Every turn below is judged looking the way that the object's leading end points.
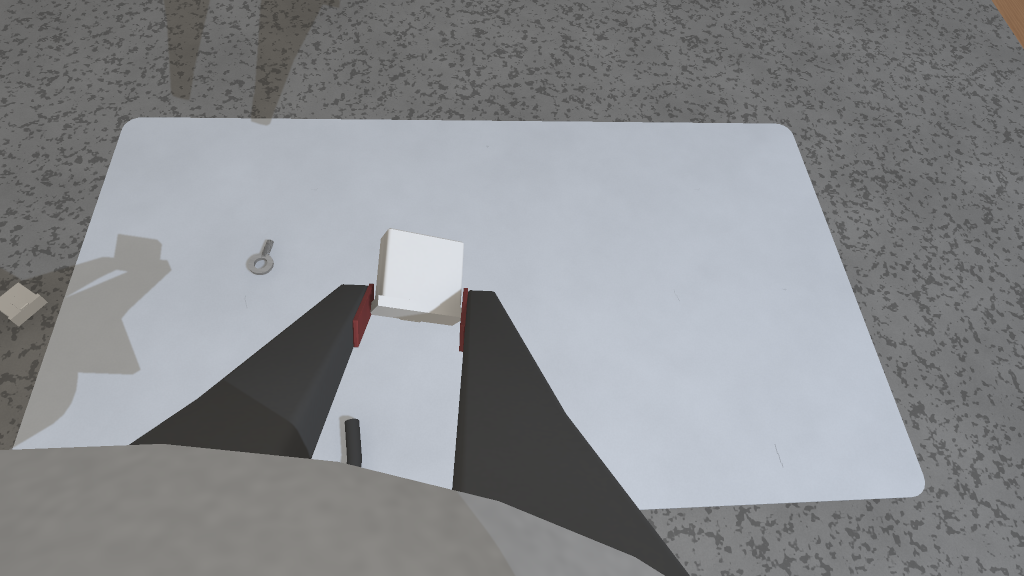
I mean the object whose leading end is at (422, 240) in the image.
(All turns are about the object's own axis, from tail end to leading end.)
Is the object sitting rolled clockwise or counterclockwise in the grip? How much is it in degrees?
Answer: Clockwise, 21°

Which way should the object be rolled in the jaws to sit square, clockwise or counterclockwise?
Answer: Counterclockwise

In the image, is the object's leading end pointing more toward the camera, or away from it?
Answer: Away
